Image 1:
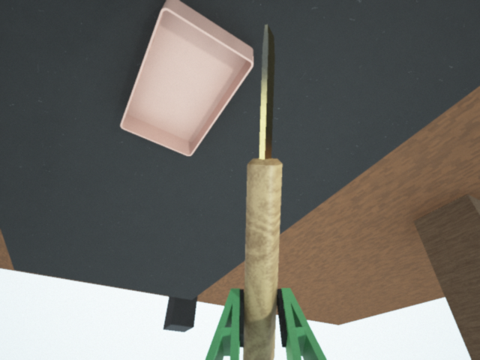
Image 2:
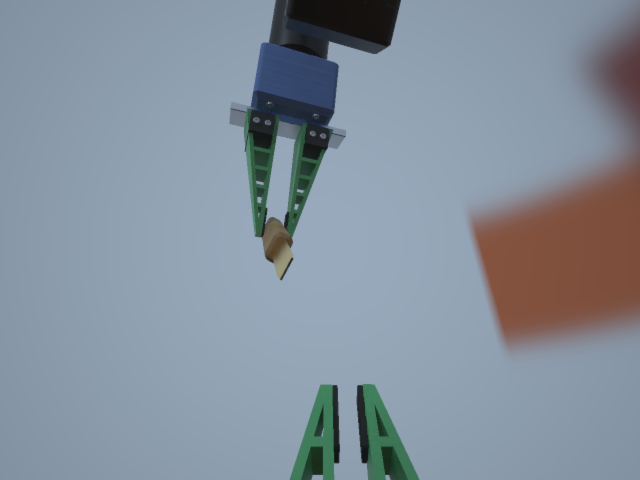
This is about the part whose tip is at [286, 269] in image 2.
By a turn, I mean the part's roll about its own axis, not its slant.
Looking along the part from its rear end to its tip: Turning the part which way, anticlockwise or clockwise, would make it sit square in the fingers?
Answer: Clockwise
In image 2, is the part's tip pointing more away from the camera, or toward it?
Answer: Toward
